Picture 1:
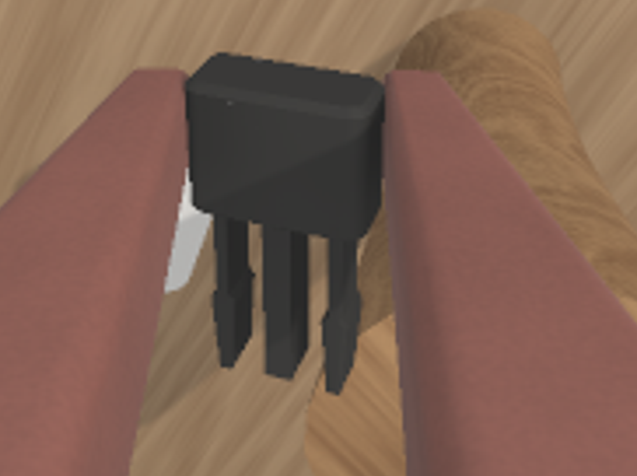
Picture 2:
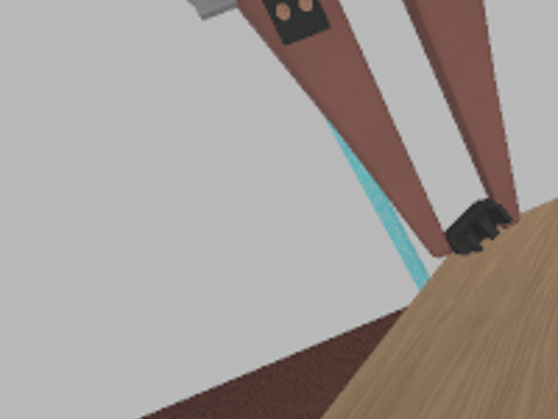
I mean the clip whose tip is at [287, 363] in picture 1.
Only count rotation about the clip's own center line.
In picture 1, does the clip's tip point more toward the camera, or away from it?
away

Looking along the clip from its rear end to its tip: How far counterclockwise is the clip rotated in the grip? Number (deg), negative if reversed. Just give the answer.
-19

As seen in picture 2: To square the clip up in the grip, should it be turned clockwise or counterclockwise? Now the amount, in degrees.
19 degrees clockwise
